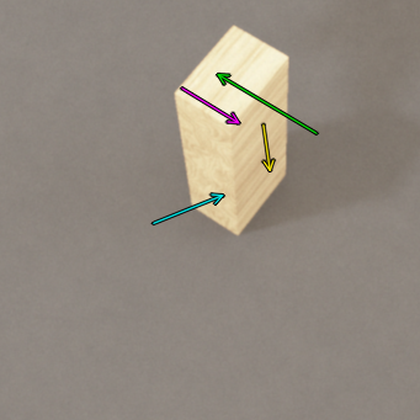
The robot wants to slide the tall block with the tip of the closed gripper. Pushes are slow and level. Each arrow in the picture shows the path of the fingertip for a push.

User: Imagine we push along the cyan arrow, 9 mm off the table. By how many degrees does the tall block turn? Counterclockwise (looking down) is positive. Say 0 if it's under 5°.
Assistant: 0
